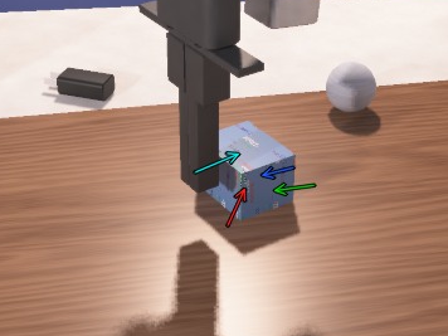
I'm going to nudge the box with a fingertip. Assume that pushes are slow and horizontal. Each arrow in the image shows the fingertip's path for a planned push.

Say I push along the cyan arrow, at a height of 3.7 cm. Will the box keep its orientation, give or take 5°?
Yes
